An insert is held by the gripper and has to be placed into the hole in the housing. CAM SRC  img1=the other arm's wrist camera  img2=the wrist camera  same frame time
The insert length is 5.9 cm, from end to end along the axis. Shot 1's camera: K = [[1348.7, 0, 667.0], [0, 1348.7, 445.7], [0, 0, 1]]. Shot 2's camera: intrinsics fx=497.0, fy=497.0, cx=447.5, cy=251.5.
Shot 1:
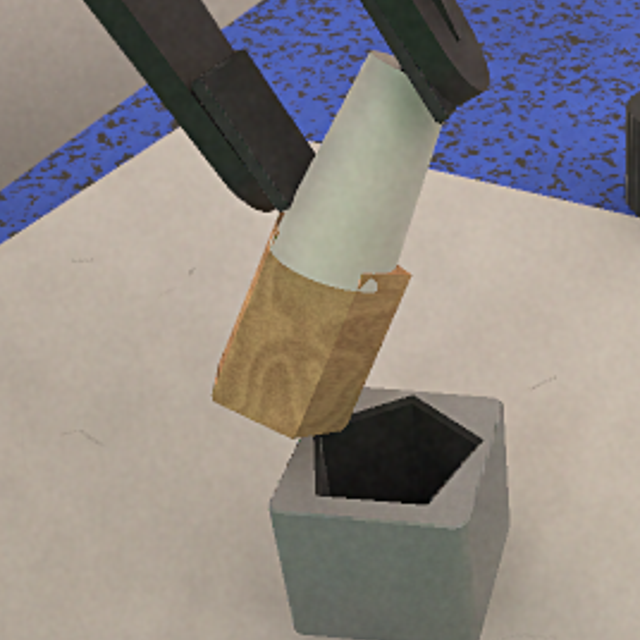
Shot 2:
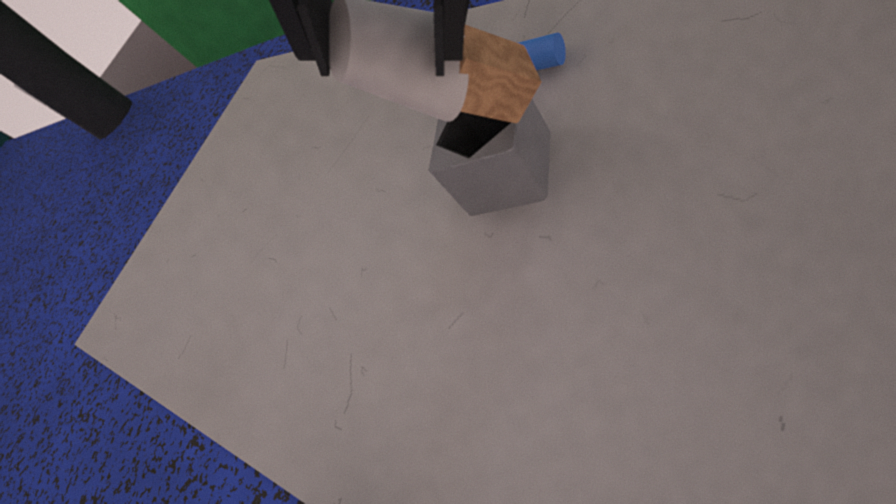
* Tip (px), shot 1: (272, 406)
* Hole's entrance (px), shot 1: (391, 450)
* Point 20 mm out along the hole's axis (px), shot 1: (378, 354)
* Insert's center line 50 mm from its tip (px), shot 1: (389, 126)
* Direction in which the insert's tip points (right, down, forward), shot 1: [-0.44, 0.86, 0.25]
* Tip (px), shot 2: (514, 86)
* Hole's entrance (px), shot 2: (473, 123)
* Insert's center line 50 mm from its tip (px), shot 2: (373, 47)
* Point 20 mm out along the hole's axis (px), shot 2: (444, 81)
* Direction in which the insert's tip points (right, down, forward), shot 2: [0.80, 0.00, 0.60]
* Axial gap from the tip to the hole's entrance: 8.3 mm
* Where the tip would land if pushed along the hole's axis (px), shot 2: (524, 104)
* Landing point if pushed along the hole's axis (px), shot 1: (280, 445)

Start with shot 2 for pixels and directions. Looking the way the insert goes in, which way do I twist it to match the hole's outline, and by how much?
Counterclockwise, 4°

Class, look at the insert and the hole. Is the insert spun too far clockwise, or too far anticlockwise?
clockwise

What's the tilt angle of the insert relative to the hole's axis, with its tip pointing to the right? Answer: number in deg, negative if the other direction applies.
+31

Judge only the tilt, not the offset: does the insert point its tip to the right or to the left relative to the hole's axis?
Right

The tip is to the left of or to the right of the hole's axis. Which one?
Right

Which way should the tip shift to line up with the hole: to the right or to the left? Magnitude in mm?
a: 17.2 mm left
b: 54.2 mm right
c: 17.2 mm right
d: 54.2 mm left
a

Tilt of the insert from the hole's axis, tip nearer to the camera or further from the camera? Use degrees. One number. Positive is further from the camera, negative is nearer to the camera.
+12

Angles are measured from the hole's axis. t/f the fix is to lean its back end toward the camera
false

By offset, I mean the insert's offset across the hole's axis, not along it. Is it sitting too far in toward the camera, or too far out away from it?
Too far in toward the camera

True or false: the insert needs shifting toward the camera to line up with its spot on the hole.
False

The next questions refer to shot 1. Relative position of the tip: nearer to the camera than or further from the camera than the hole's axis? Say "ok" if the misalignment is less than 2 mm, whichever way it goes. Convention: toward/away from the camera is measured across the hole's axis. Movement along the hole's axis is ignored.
Further
